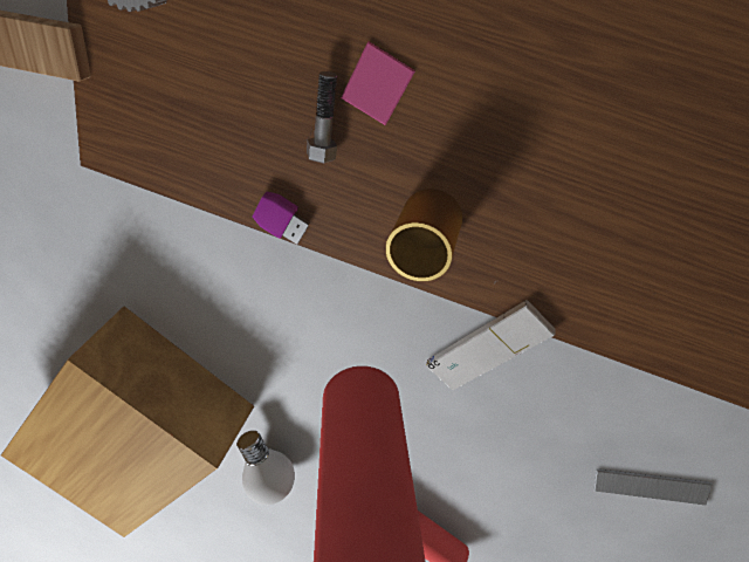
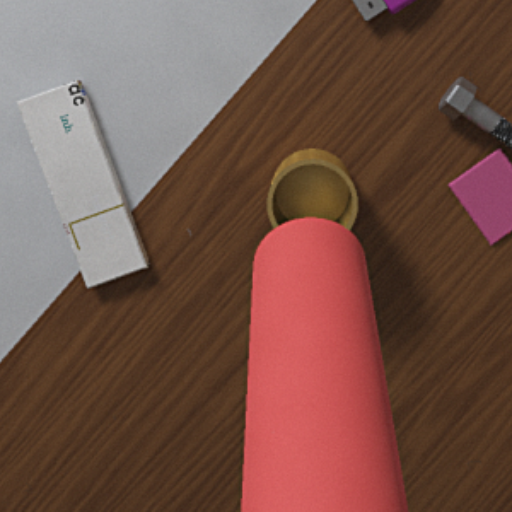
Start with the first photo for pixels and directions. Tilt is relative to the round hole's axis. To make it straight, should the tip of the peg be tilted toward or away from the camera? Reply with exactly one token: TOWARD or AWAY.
TOWARD
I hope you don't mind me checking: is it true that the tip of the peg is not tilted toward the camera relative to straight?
Yes
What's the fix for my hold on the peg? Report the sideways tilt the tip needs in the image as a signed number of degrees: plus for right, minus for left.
13.7°
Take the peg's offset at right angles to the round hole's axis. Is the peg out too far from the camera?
Yes
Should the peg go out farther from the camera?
No
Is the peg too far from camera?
Yes
